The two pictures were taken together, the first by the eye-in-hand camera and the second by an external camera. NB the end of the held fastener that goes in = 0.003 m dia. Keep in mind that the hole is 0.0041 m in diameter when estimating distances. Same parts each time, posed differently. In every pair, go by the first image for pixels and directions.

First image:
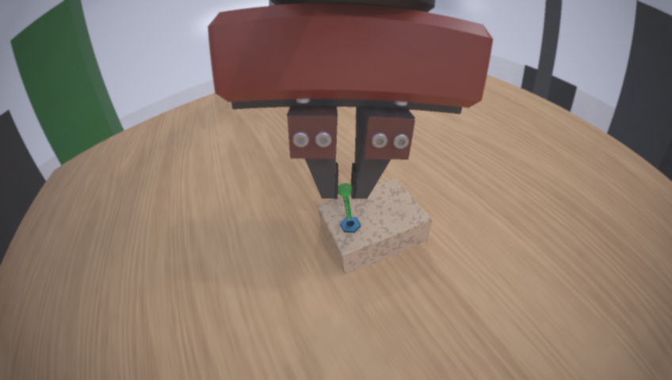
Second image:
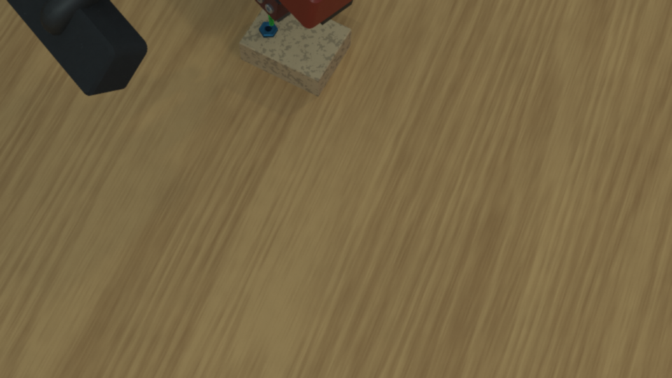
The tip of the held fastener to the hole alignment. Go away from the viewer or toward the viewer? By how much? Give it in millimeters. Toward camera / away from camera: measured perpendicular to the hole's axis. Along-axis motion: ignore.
Toward, 3.0 mm
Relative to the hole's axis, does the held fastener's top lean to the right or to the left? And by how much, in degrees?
Left, 3°
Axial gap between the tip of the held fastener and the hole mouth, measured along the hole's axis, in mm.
1.1 mm

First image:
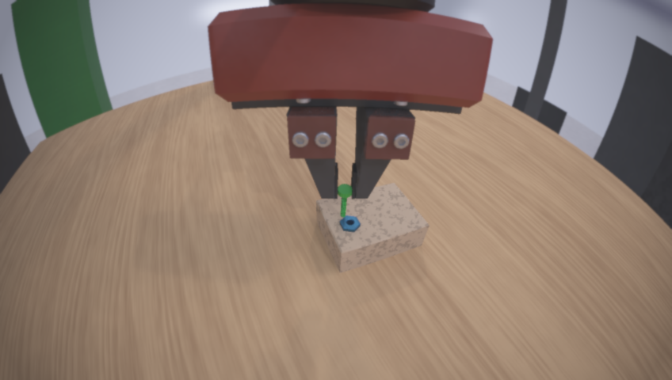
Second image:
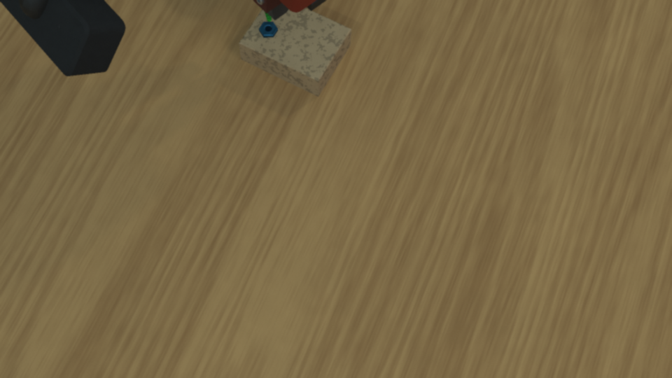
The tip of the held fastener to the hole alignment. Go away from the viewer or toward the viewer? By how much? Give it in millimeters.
Toward, 3.7 mm
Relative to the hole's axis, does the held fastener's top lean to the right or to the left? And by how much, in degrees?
Right, 1°
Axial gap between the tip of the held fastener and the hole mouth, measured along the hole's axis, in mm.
0.7 mm

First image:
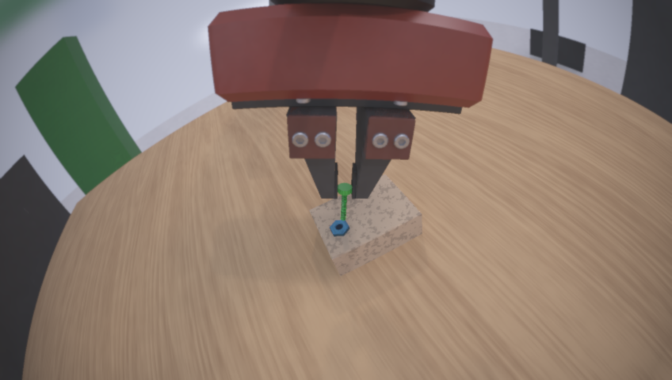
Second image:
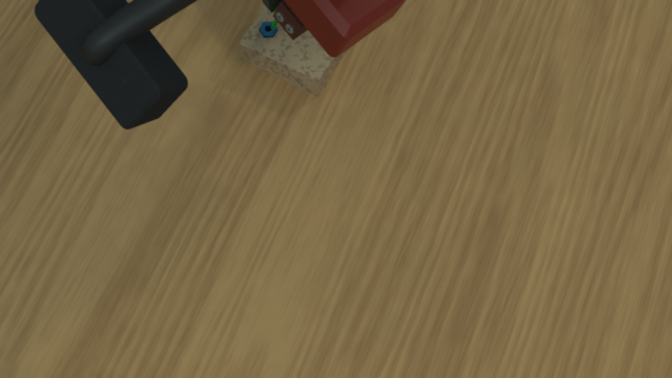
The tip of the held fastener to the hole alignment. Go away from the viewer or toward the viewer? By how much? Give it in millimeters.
0.0 mm
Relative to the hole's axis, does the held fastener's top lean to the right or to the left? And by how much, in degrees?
Right, 17°
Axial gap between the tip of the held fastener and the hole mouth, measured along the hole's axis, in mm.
4.3 mm

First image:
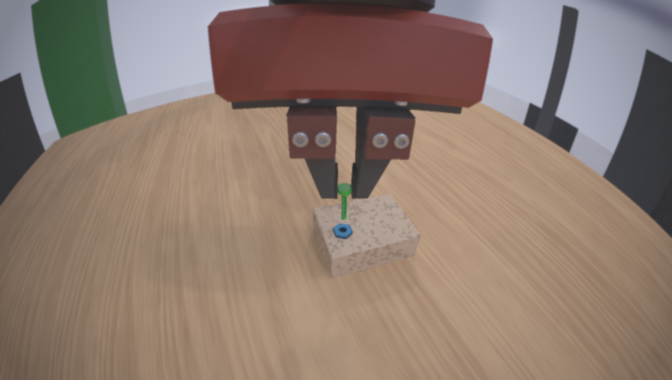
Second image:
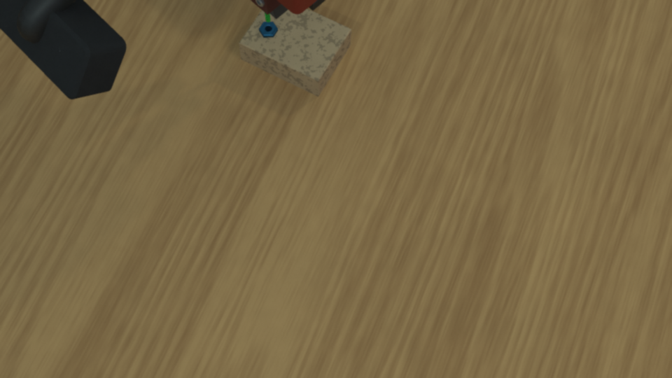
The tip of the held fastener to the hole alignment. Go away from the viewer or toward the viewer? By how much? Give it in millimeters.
Toward, 0.3 mm
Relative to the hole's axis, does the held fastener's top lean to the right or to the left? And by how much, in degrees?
Left, 1°
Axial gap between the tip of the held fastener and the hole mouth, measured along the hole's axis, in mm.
8.1 mm

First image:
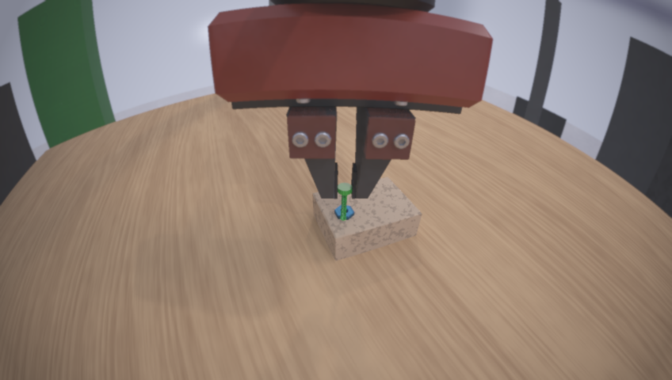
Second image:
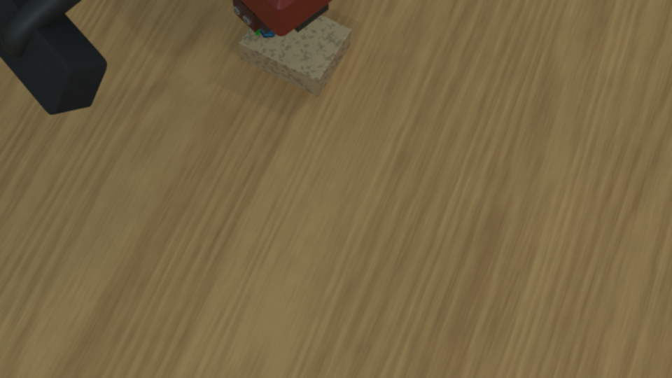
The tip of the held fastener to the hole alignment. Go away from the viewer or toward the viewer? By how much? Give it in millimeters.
Away, 7.4 mm
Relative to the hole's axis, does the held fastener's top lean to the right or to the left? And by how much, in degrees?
Right, 1°
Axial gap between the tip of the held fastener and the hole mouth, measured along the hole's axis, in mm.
0.2 mm

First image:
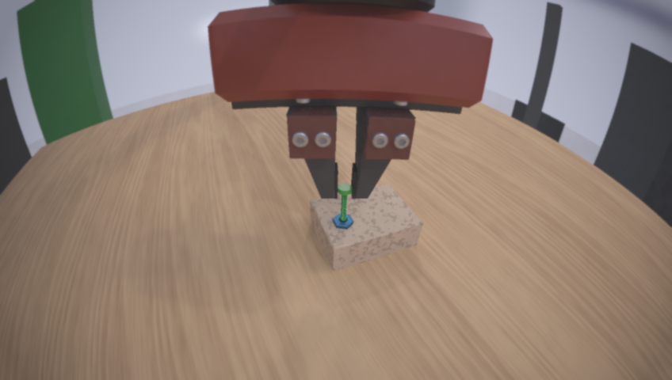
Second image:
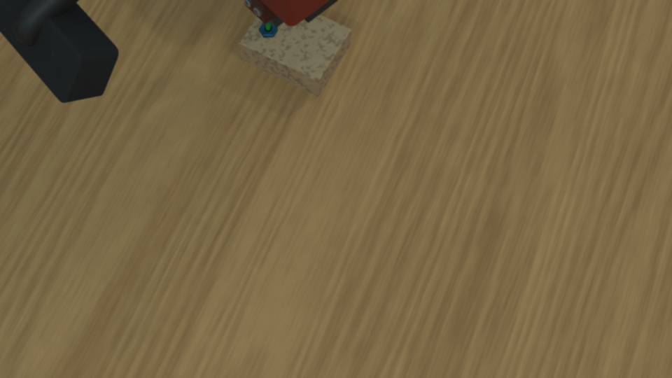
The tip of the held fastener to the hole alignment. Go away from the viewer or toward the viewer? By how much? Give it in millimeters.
0.0 mm
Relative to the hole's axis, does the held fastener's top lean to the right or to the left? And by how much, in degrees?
0°
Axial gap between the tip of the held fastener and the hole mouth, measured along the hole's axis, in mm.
0.2 mm
